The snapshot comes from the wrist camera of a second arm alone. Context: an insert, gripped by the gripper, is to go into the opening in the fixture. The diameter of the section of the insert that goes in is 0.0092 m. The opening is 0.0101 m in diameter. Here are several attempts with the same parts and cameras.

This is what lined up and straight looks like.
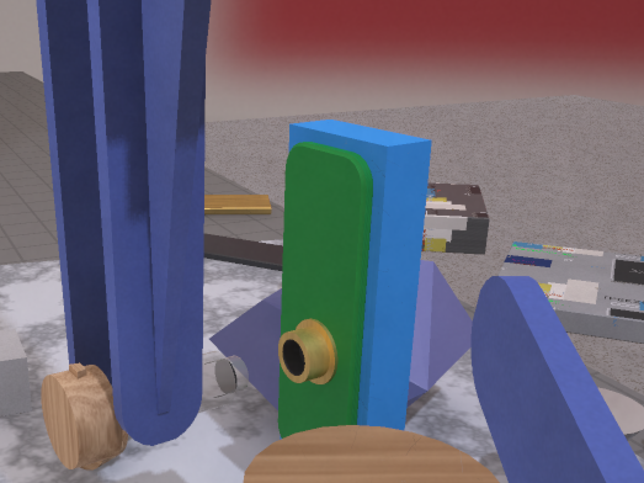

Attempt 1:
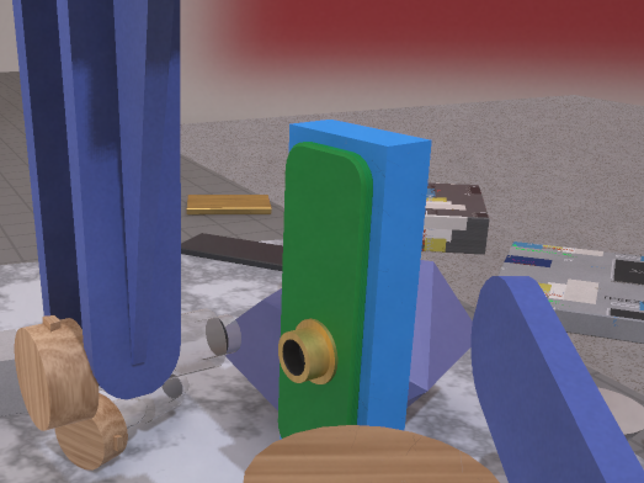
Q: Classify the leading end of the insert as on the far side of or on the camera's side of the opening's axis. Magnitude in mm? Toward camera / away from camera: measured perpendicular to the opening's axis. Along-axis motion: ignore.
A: Camera's side, 15.4 mm
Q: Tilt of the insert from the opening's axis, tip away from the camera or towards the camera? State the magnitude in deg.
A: Towards, 2°
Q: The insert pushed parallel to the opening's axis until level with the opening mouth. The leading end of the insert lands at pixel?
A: (316, 312)
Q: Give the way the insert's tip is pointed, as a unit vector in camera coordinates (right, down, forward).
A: [0.87, -0.19, 0.45]

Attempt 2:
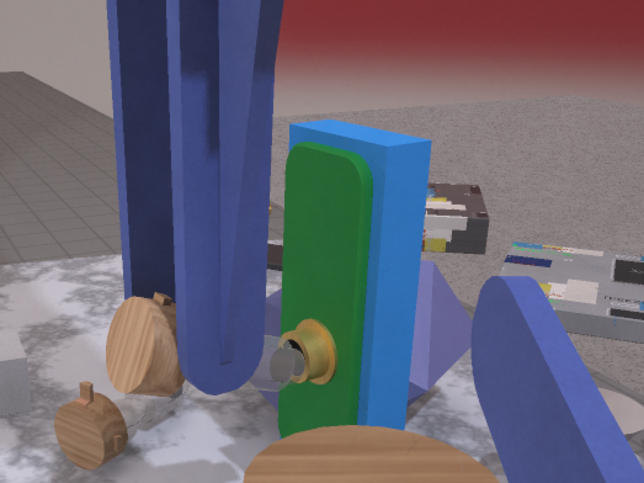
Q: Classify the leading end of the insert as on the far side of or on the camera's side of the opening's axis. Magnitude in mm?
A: Camera's side, 3.6 mm
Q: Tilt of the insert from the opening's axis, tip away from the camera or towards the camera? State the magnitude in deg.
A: Away, 9°
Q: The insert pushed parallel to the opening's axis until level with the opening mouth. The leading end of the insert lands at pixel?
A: (303, 364)
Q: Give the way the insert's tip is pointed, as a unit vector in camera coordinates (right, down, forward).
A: [0.83, 0.13, 0.55]

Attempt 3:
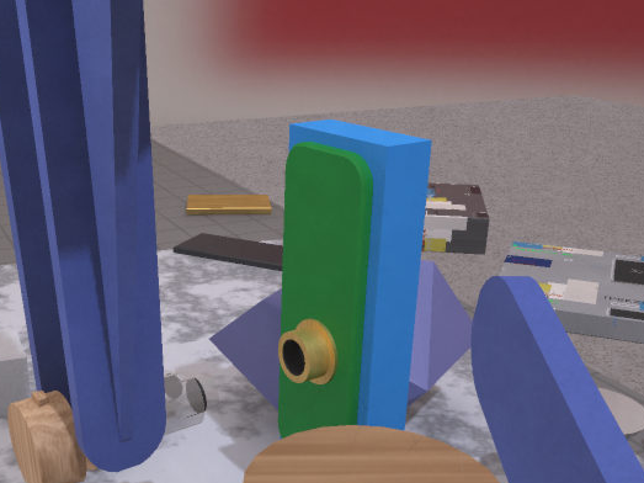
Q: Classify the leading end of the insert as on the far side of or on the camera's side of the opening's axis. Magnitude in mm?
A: Far side, 2.5 mm
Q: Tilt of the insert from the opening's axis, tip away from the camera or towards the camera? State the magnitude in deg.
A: Towards, 2°
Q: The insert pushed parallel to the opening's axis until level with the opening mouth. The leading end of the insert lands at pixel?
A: (291, 368)
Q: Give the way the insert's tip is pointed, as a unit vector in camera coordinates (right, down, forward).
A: [0.87, -0.24, 0.44]

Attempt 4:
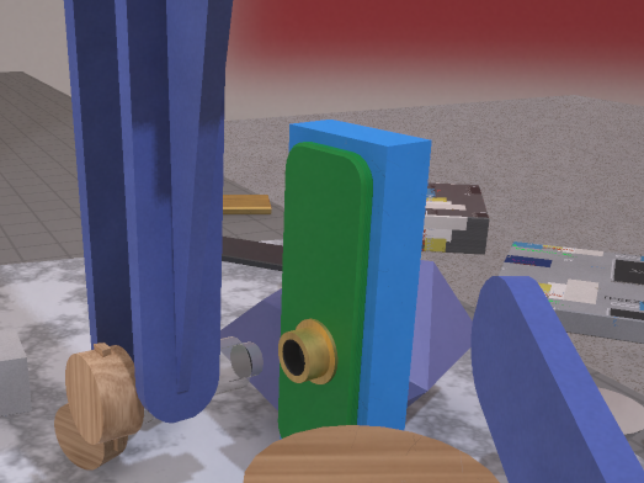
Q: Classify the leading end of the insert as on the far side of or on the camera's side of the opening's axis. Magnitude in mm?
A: Far side, 5.6 mm
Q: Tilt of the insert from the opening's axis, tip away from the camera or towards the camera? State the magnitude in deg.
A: Away, 1°
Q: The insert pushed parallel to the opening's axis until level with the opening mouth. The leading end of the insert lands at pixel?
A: (279, 351)
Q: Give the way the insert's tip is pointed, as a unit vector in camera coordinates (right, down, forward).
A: [0.86, -0.18, 0.48]

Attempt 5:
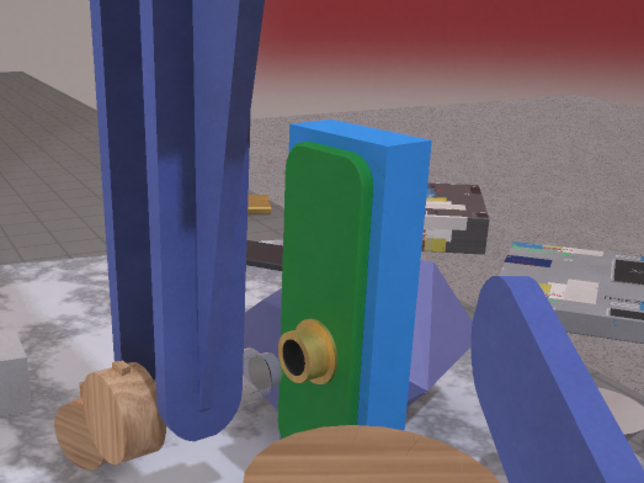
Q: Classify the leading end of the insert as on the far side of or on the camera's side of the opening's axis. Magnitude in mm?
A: Far side, 0.6 mm
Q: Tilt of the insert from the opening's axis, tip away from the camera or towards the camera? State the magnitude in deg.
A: Away, 1°
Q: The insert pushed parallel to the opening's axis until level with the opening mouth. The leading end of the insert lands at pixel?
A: (293, 362)
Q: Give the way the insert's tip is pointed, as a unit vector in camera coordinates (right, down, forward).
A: [0.84, -0.21, 0.49]

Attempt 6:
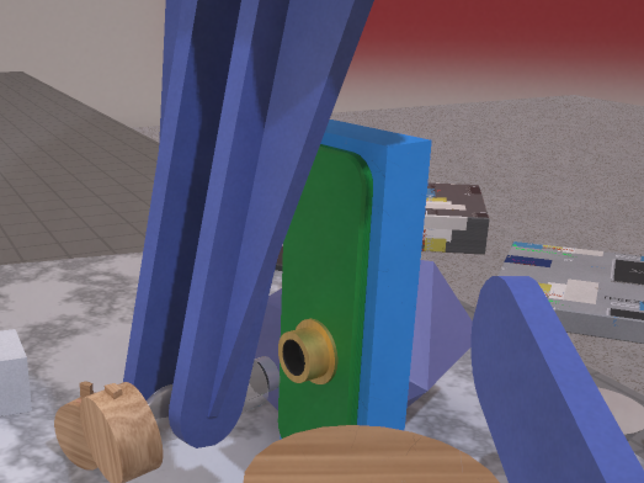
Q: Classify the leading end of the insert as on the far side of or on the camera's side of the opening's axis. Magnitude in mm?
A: Camera's side, 0.3 mm
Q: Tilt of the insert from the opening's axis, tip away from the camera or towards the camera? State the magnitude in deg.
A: Towards, 3°
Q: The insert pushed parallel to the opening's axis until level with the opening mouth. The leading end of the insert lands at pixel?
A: (296, 364)
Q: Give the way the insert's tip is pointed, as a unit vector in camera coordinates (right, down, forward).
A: [0.85, -0.31, 0.43]

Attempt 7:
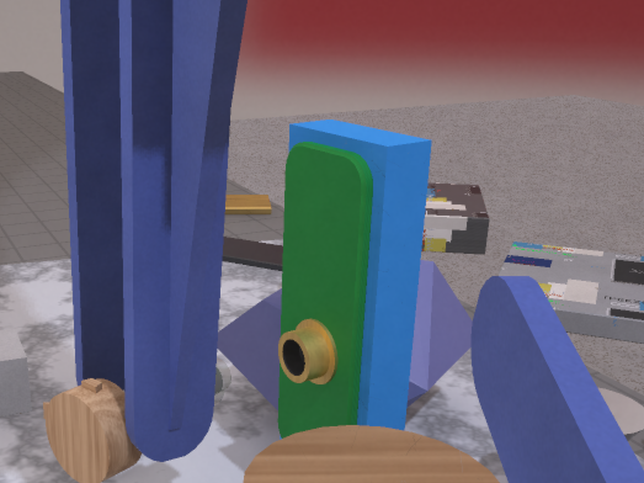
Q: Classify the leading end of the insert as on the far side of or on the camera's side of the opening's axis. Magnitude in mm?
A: Far side, 10.3 mm
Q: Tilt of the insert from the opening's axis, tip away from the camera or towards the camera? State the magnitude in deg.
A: Away, 15°
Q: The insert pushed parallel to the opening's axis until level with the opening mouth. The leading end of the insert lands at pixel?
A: (272, 359)
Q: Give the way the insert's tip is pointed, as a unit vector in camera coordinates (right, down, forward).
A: [0.67, -0.26, 0.69]
